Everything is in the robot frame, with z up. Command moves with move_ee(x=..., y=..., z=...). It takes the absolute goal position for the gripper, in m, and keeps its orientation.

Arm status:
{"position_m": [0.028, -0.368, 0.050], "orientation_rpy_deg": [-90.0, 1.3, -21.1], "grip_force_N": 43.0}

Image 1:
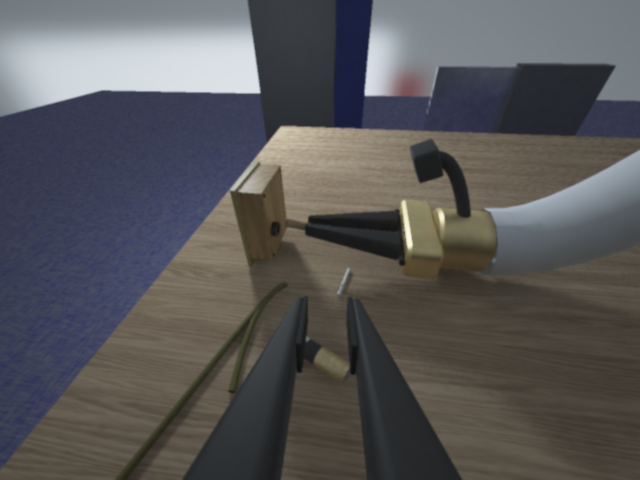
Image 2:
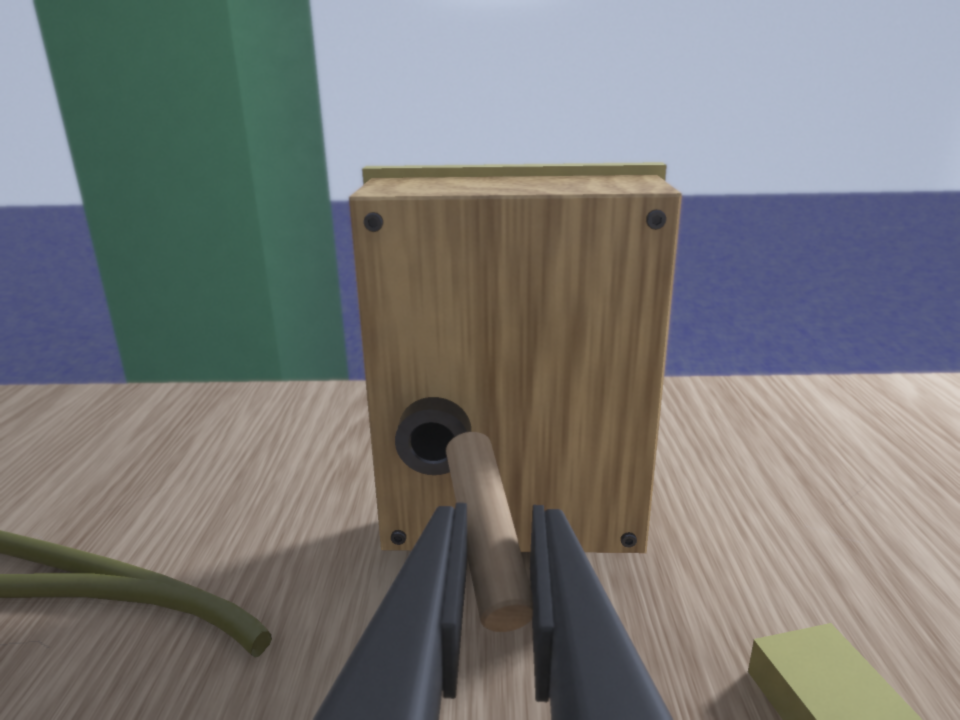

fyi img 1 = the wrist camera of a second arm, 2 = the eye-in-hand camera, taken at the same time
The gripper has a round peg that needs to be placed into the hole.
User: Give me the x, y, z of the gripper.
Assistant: [0.028, -0.368, 0.050]
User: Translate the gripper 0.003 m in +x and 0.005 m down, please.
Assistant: move_ee(x=0.031, y=-0.368, z=0.045)
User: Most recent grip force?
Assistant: 43.0 N
